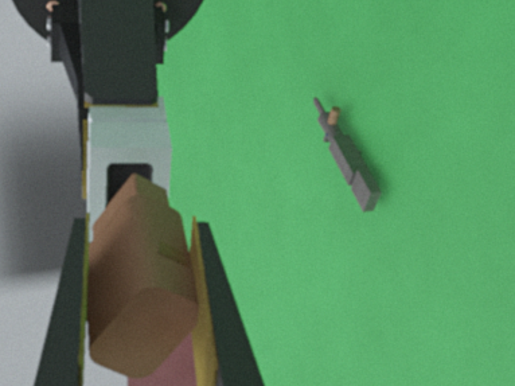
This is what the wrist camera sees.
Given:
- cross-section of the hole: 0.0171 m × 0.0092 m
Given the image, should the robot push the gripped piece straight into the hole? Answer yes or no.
No. Tilt the gripped piece's tail end 2.1° to the left and 2.0° nearer to the camera, pivoting on its leading end. Turn it 31.5° anticlockwise, as seen from its tail end. Move the gripped piece 6.3 mm further from the camera. Then slide it straight in.

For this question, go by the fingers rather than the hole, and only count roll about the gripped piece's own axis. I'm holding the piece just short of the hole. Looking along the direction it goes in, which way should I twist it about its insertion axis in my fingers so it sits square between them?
Counterclockwise

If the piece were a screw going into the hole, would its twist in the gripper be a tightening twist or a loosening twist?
It would be a tightening twist of 31.6 degrees.

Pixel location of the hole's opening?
(128, 196)

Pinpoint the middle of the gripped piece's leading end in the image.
(129, 206)

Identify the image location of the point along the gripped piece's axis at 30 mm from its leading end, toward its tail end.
(143, 320)

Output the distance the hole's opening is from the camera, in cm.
18.9 cm

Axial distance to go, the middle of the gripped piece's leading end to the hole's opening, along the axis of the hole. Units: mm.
11.6 mm

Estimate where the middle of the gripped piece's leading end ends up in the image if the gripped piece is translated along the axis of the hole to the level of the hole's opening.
(126, 173)

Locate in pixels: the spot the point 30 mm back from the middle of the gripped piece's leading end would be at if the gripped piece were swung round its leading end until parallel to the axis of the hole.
(136, 316)
